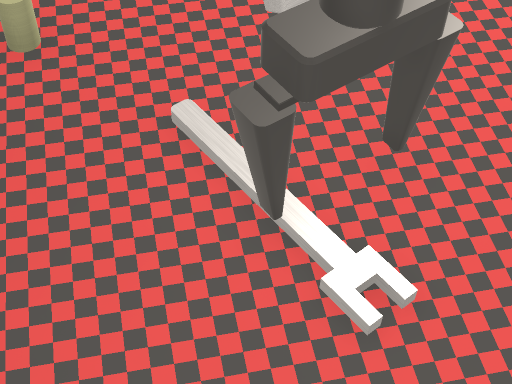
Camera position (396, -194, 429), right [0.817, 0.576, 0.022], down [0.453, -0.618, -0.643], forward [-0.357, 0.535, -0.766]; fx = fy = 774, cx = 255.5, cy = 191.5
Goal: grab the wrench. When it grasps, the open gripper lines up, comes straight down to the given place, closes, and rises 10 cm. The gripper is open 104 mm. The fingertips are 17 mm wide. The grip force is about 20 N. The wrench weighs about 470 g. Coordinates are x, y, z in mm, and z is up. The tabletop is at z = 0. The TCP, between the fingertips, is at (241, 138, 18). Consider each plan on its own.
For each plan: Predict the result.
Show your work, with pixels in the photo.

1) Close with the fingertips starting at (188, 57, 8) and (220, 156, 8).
Open fingertips: (206, 223) and (321, 157)
Their height above the table: 8 mm
Way in: clear.
The fingers overlap it by 4 mm from their tips.
Width at the pads: 19 mm
Once gripped, the pads press on it head-on.
Weight: about 470 g
Center of mass: (284, 208), 21 mm horizontally from the middle of where it's gripped
The pads can hold that.
Answer: It's held firmly, and lifts cleanly.

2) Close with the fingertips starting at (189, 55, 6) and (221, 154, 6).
Open fingertips: (205, 226) and (321, 161)
Their height above the table: 6 mm
Way in: clear.
The fingers overlap it by 5 mm from their tips.
Width at the pads: 19 mm
Once gripped, the pads press on it head-on.
Weight: about 470 g
Center of mass: (284, 208), 20 mm horizontally from the middle of where it's gripped
The pads can hold that.
Answer: It's held firmly, and lifts cleanly.

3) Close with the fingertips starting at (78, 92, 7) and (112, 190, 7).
Open fingertips: (119, 127) and (231, 76)
Their height above the table: 7 mm
Way in: clear.
The fingers overlap it by 5 mm from their tips.
They meet a corner or a slope.
That's too steep for friction to hold.
Answer: It slips out as the fingers close.
